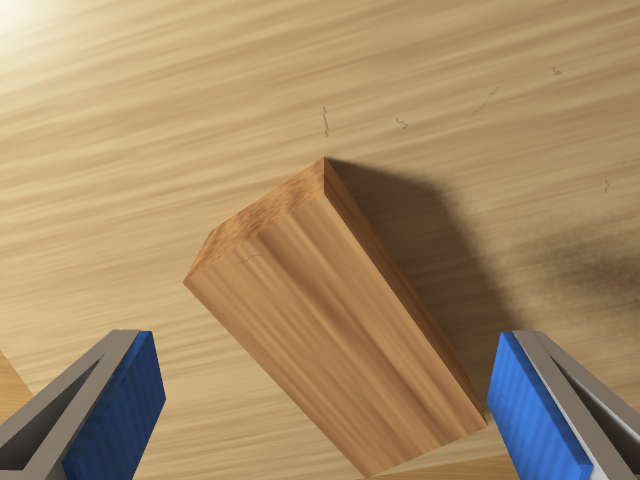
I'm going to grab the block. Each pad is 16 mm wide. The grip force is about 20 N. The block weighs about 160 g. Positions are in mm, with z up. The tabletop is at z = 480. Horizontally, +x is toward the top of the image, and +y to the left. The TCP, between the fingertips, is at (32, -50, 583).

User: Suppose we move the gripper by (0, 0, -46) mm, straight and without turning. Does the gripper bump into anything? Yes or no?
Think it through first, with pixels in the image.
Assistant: Path of the gripper's tip: (325, 366) to (325, 249)
Height above the table: 103 mm to 57 mm
Nothing is in the way.
Answer: No

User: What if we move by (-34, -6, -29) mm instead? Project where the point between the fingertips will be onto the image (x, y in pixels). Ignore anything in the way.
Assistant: (346, 387)

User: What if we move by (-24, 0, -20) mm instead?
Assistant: (325, 385)

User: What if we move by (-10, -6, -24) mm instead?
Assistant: (350, 329)
